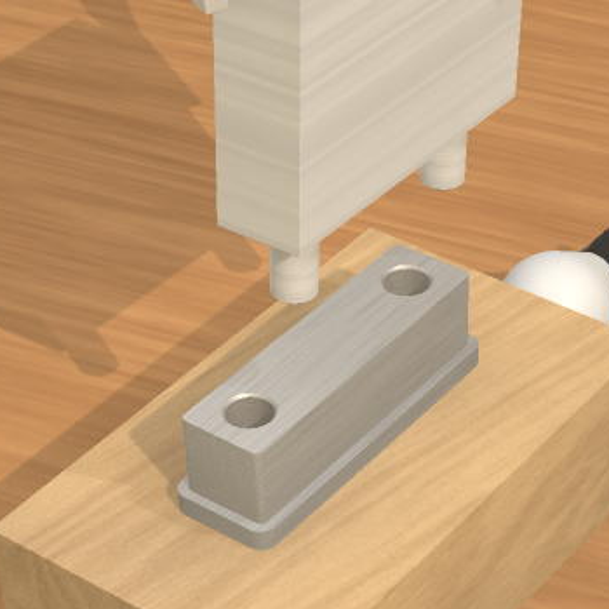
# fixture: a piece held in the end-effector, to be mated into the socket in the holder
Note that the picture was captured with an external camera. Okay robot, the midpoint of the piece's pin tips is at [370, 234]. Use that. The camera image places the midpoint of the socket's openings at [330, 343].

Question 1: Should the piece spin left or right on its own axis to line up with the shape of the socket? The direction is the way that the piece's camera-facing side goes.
left
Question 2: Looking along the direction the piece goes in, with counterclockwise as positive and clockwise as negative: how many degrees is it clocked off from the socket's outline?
2°
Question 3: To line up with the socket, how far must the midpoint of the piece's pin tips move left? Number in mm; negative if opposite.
7.6
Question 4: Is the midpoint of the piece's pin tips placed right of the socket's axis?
yes
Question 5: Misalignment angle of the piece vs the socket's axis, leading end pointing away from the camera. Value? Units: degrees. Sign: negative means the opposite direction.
-3
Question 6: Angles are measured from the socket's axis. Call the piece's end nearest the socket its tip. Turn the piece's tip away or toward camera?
away
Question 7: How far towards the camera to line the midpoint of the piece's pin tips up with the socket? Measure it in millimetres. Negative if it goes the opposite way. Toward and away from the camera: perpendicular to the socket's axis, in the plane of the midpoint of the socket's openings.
8.3
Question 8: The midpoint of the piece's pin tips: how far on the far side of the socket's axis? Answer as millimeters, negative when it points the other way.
8.3
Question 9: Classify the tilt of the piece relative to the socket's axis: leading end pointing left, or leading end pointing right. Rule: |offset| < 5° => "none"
none
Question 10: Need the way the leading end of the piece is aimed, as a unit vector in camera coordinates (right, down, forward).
[-0.02, 0.78, 0.63]
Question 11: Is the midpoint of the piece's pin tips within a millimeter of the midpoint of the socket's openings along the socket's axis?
no
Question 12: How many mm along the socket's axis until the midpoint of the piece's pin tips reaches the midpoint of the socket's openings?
17.2 mm
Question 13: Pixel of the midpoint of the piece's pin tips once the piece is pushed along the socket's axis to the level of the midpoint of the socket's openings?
[372, 313]
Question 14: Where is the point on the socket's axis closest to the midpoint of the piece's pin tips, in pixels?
[327, 263]
